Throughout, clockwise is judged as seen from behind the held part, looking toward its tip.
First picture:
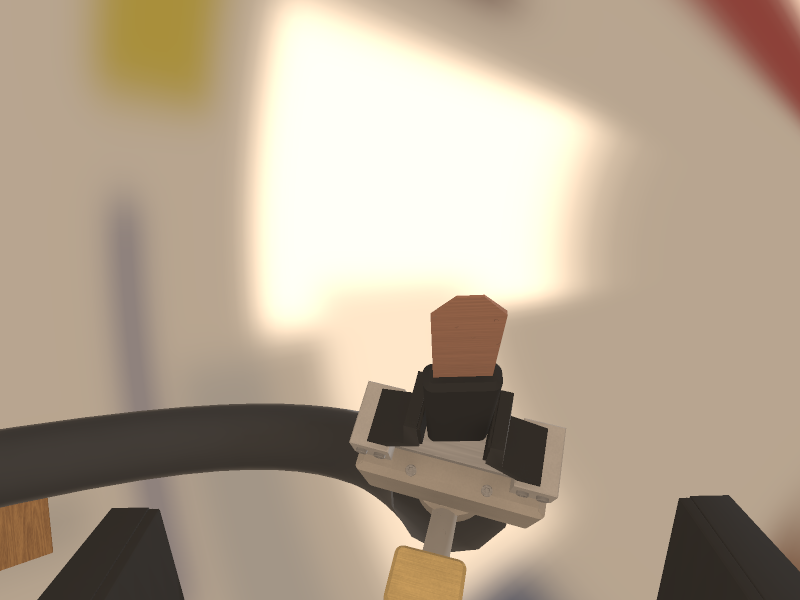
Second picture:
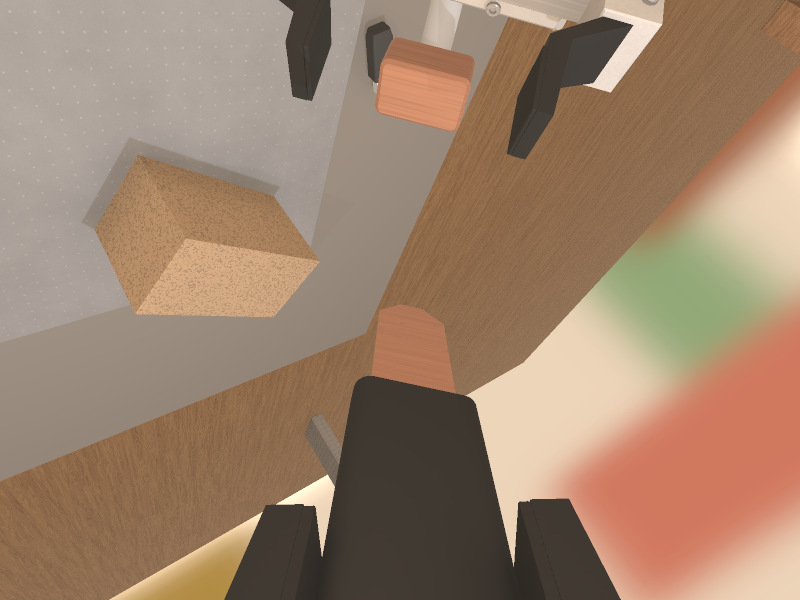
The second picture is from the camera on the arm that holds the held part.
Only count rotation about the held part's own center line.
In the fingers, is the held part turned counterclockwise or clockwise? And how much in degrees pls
clockwise, 15°
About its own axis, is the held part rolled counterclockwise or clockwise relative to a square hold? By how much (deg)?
clockwise, 15°
